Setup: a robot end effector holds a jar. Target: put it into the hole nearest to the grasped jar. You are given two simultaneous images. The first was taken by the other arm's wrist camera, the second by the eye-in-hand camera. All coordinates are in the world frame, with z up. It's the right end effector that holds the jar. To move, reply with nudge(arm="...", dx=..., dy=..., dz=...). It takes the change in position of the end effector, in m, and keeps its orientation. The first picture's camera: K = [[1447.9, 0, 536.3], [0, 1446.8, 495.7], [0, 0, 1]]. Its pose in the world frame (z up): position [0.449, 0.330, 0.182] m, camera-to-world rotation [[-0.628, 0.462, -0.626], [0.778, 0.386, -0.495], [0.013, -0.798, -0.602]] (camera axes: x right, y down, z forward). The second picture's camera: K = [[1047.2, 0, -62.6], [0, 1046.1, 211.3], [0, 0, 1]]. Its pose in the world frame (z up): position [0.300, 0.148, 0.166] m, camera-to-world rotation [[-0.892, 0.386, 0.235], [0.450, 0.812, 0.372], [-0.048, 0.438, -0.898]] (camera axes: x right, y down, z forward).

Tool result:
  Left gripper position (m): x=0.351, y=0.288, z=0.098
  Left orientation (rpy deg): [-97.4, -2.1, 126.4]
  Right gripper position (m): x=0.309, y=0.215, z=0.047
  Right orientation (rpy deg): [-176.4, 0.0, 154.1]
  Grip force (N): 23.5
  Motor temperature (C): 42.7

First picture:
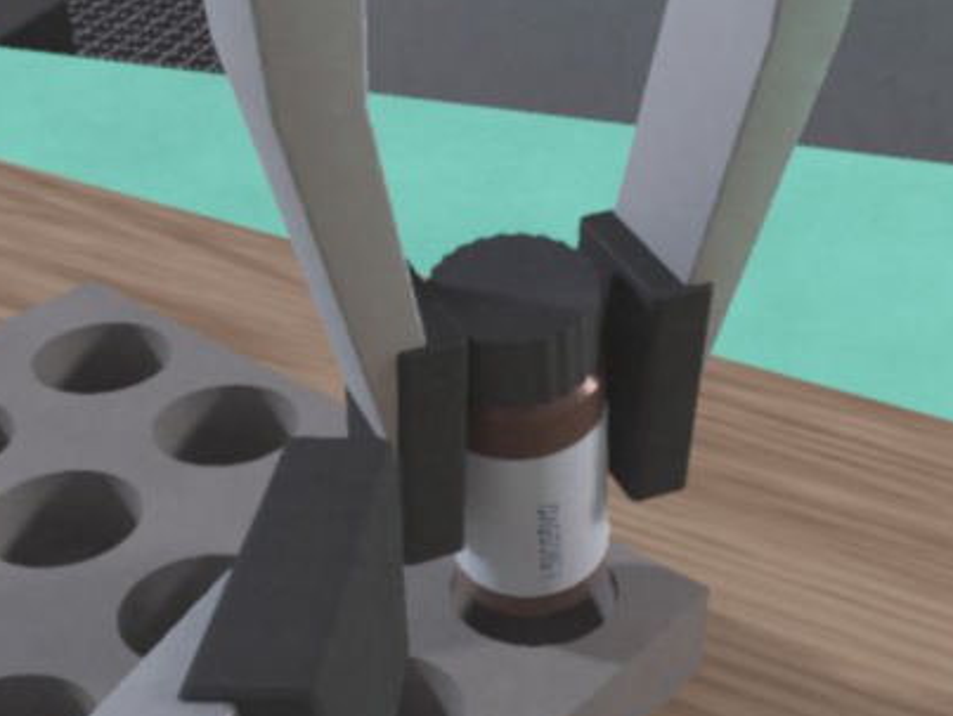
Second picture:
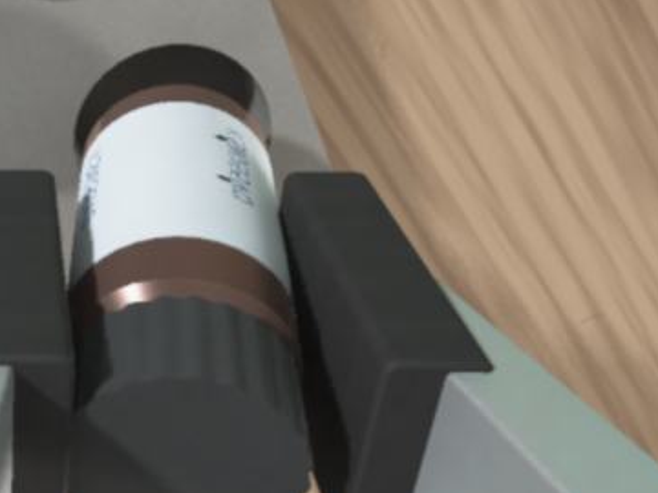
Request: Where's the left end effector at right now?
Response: x=0.351, y=0.288, z=0.098

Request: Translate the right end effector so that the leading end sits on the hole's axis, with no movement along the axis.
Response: nudge(arm="right", dx=-0.001, dy=0.000, dz=0.000)
